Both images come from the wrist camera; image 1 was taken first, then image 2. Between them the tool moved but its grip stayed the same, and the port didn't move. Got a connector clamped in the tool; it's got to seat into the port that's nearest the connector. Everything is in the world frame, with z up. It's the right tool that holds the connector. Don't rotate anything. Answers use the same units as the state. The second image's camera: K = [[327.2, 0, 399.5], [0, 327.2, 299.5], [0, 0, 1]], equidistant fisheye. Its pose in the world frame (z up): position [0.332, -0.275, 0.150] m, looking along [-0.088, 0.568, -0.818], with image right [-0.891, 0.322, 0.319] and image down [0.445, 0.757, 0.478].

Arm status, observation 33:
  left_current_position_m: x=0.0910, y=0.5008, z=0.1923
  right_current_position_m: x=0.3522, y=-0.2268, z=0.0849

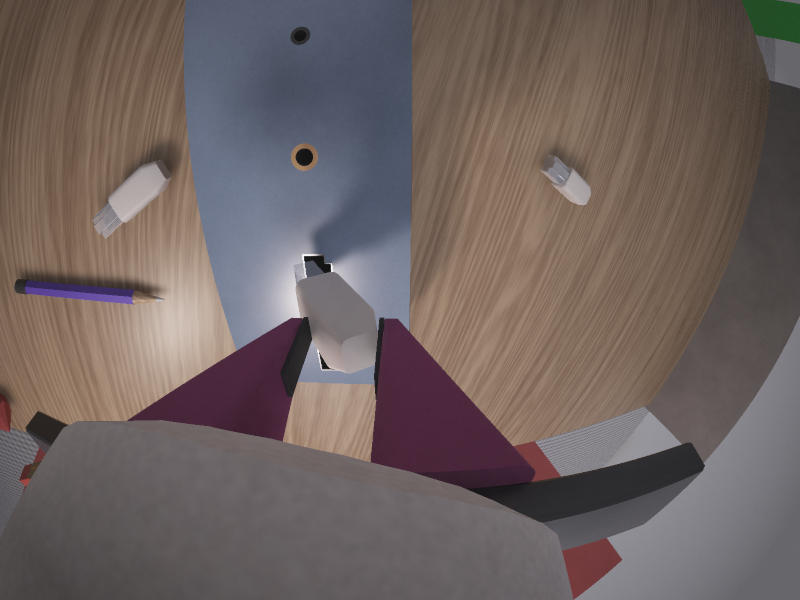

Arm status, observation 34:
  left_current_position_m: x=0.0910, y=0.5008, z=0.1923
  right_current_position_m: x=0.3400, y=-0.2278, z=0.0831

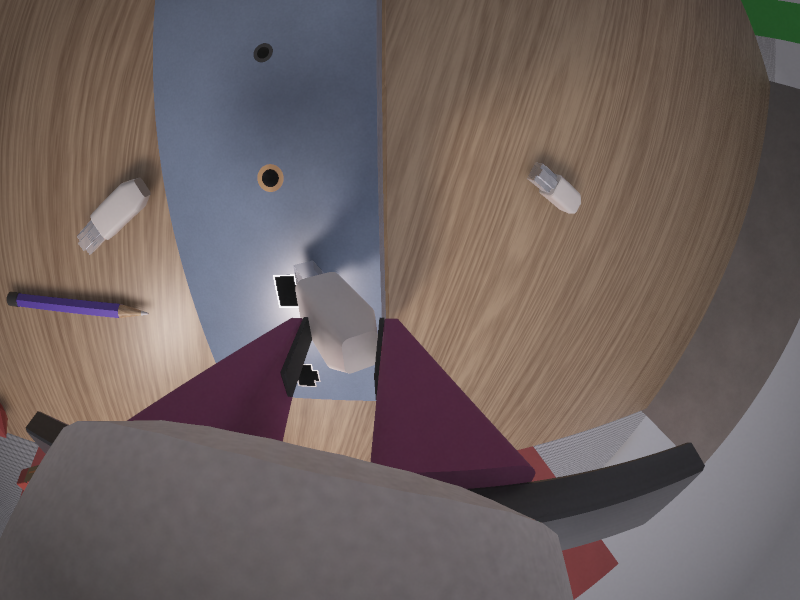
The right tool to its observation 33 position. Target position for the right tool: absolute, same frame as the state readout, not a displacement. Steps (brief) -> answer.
Now at x=0.3400, y=-0.2278, z=0.0831
Move by x=0.0122, y=0.0010, z=0.0018
x: 0.3400 + 0.0122 = 0.3522
y: -0.2278 + 0.0010 = -0.2268
z: 0.0831 + 0.0018 = 0.0849
Final answer: x=0.3522, y=-0.2268, z=0.0849
